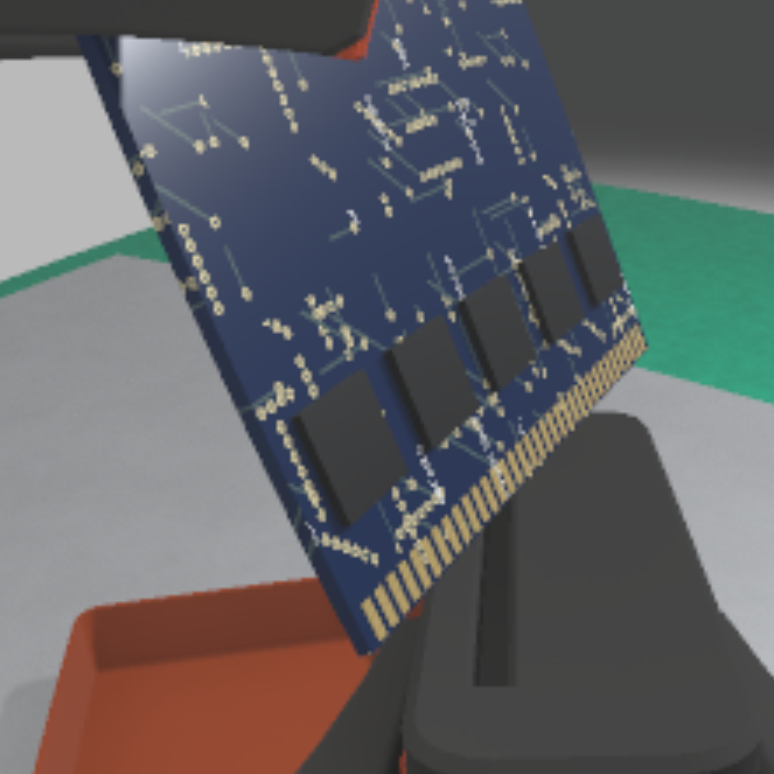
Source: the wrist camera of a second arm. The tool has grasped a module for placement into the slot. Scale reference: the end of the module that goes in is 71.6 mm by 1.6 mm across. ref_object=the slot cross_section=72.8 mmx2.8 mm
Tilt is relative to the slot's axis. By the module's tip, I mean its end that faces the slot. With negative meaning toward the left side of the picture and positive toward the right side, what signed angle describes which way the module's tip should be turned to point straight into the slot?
-20°
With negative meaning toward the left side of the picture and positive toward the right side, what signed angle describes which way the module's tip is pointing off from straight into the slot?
+20°
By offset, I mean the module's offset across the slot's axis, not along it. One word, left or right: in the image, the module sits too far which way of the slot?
right
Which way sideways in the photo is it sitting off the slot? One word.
right
